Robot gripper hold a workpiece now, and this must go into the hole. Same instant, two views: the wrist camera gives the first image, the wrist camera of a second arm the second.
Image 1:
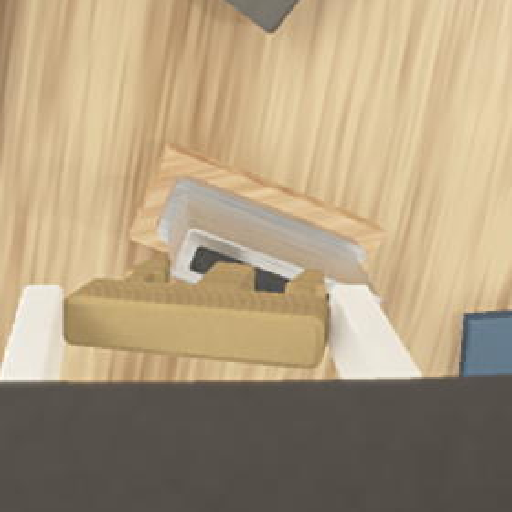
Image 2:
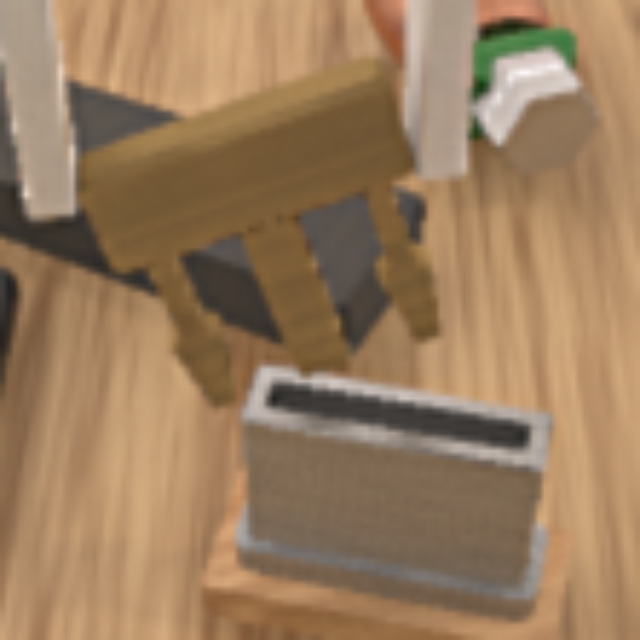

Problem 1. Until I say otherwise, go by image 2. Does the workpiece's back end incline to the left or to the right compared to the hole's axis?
Left

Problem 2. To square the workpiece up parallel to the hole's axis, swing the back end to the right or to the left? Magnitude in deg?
17° right

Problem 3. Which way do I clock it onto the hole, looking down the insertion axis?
Clockwise

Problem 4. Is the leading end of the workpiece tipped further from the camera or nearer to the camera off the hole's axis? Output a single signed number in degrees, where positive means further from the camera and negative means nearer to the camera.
-5

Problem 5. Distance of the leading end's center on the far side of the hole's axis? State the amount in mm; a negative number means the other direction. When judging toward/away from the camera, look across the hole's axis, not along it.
3.4

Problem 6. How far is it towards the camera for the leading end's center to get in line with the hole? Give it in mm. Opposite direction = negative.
3.4

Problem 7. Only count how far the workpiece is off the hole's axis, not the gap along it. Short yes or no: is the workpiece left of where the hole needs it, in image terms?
Yes

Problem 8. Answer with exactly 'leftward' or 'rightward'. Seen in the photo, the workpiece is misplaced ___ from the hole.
leftward

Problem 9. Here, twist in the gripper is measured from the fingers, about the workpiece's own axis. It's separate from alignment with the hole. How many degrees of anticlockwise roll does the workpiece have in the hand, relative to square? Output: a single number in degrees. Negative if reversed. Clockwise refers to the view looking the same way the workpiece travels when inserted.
-1
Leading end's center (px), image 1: [236, 275]
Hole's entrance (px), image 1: [279, 289]
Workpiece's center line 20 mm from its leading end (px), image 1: [213, 302]
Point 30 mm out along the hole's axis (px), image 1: [304, 357]
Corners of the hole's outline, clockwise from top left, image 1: [198, 244], [367, 307], [355, 331], [187, 269]
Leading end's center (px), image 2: [324, 362]
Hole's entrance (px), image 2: [397, 415]
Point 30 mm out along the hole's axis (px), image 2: [404, 244]
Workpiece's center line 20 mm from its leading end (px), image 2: [276, 244]
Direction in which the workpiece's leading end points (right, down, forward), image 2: [0.33, 0.70, 0.63]
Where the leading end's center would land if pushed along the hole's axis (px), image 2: [324, 394]
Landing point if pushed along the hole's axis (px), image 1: [232, 264]

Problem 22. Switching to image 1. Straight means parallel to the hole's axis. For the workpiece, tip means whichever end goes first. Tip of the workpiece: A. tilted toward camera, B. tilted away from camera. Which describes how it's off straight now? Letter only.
B

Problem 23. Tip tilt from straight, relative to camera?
13° away from the camera.

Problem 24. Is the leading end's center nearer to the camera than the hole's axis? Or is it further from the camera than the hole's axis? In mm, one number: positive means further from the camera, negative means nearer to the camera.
-7.7

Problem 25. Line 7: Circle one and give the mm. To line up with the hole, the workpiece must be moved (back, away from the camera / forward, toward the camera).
Back, away from the camera, 7.7 mm
